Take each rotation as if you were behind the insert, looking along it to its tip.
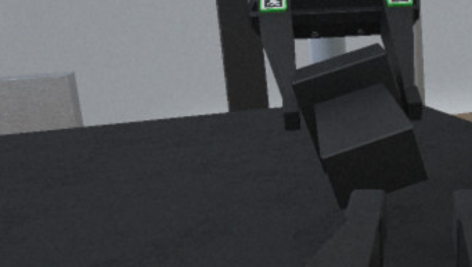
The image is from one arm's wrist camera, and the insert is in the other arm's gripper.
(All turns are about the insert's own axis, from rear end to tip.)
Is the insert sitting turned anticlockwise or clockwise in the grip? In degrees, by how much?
15° clockwise
